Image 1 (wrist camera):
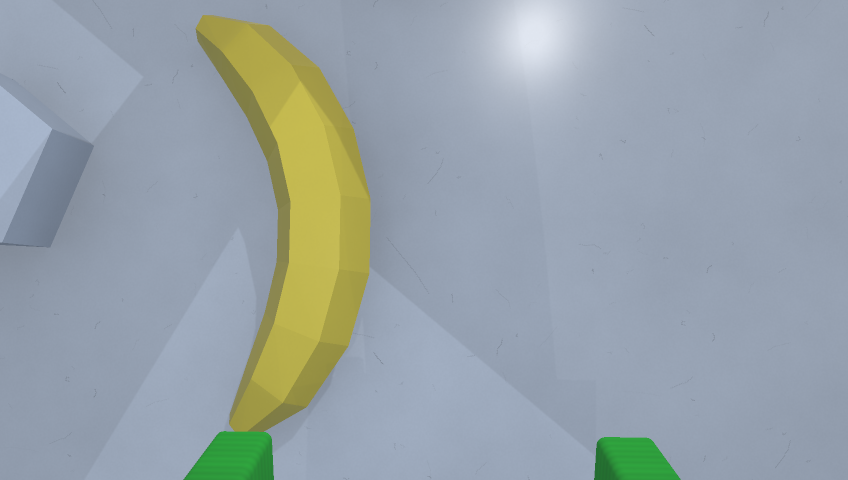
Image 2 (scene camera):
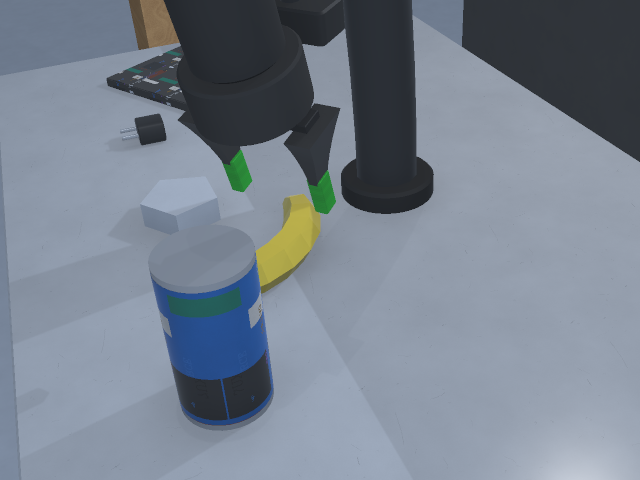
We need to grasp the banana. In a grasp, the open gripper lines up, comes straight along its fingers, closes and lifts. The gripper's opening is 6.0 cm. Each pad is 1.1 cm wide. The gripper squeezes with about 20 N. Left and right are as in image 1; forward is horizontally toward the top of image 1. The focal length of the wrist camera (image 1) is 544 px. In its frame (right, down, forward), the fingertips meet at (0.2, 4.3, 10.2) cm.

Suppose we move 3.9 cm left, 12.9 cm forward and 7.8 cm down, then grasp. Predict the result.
The fingers miss it, and close on air.

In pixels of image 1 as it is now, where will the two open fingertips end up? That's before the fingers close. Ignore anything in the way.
(236, 15) and (407, 15)

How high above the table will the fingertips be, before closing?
3.4 cm

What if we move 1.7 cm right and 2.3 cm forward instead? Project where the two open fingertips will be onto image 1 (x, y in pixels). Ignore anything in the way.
(367, 342) and (683, 346)

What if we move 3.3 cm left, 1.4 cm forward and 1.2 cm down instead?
(137, 378) and (419, 382)

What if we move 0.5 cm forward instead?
(274, 436) and (593, 441)
